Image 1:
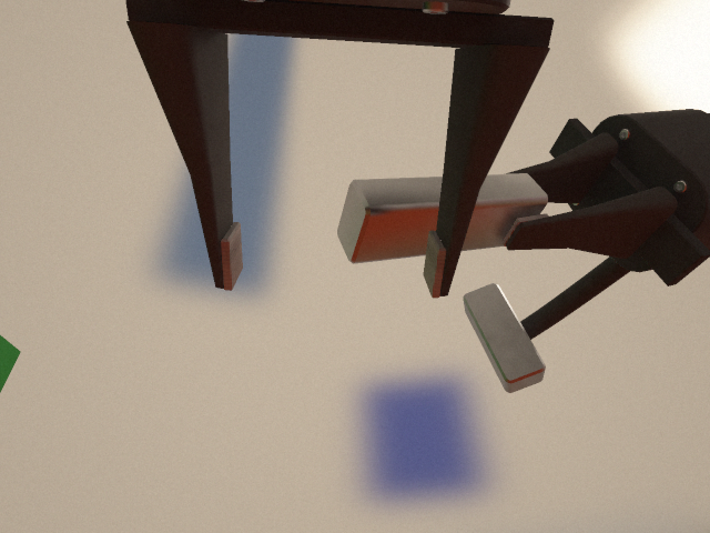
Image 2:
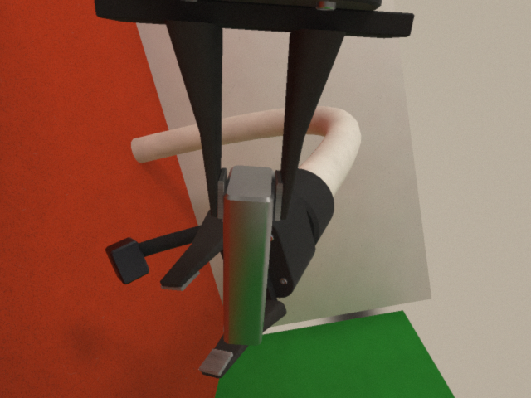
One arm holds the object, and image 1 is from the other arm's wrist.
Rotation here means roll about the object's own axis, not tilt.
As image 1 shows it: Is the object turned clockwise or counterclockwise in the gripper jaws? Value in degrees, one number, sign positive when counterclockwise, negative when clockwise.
3
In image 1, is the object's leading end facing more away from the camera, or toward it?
Toward
